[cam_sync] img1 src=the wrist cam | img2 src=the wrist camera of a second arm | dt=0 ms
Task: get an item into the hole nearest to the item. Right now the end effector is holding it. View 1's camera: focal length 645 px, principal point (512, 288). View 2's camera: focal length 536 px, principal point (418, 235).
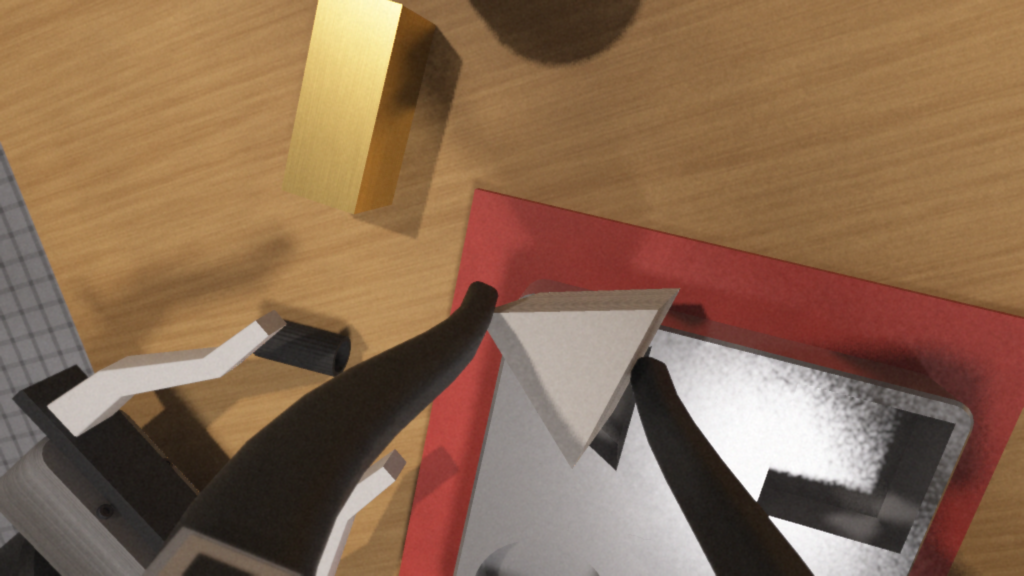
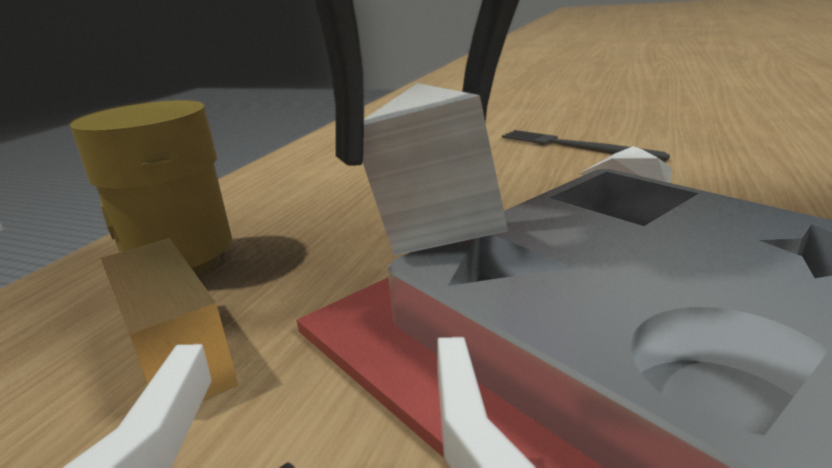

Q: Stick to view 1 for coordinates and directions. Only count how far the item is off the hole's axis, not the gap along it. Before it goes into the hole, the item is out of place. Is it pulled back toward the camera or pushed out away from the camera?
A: Pulled back

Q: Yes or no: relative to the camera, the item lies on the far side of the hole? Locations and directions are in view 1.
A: No
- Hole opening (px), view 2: (499, 259)
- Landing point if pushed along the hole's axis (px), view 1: (610, 326)

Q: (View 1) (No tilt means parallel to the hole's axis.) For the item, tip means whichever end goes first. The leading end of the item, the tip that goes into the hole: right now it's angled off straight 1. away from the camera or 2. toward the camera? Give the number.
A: 1

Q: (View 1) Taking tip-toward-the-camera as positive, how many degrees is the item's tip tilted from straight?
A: -6 degrees
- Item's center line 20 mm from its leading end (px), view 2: (436, 179)
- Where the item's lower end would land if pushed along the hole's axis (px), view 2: (449, 239)
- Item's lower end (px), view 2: (449, 227)
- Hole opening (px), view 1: (594, 399)

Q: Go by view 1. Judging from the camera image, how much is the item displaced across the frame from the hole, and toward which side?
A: 1.6 mm toward the right
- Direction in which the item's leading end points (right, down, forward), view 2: [0.26, 0.84, 0.47]
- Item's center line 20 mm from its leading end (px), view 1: (594, 342)
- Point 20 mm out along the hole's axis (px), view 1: (590, 426)
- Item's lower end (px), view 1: (609, 330)
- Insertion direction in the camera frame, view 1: [0.18, -0.22, 0.96]
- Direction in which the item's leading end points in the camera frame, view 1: [0.34, -0.09, 0.94]

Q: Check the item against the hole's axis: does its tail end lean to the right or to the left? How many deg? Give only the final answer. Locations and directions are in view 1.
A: 10° left

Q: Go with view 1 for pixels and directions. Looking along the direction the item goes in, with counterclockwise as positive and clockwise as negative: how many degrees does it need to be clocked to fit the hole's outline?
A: 12°
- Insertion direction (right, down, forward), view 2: [0.07, 0.90, 0.43]
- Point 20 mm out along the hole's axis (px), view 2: (499, 205)

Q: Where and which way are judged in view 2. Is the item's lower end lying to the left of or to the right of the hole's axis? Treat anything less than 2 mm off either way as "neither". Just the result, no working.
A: Left

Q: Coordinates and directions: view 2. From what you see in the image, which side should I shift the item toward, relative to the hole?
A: The right
